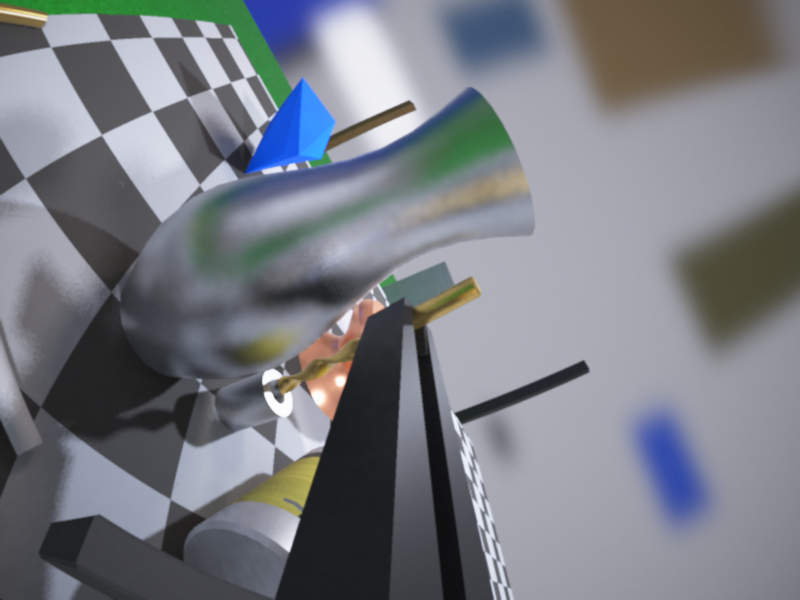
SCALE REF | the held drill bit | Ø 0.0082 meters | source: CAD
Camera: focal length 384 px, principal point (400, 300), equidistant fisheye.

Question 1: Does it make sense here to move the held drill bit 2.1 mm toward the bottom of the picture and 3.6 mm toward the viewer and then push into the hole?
No. Swing the held drill bit's rear end 5 degrees toward the bottom of the picture and 10 degrees away from the viewer, pivoting on its leading end. Then make that move, and guide it straight in.
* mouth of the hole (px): (278, 392)
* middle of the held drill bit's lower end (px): (281, 386)
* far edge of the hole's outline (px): (282, 390)
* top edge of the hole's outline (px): (274, 382)
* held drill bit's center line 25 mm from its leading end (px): (321, 366)
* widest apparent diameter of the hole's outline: 21 px
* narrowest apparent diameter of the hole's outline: 11 px
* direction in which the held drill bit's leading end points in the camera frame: [-0.84, 0.46, 0.30]
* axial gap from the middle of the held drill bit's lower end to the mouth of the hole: 0.5 mm
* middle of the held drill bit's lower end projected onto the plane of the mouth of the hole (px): (280, 386)
